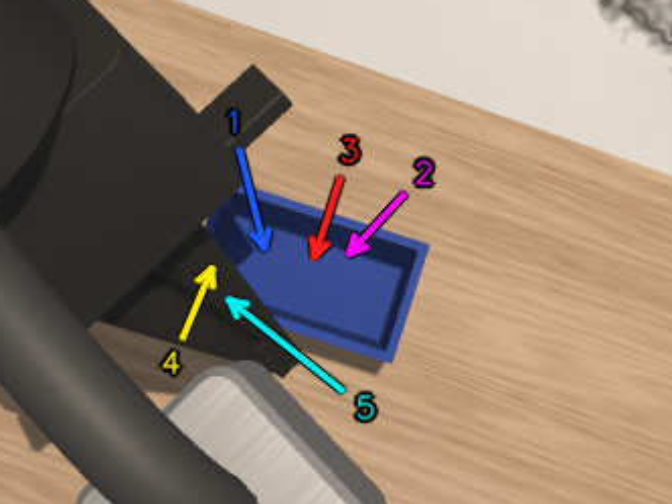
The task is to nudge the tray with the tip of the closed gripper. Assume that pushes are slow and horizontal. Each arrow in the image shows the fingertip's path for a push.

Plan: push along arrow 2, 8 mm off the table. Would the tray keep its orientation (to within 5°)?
No
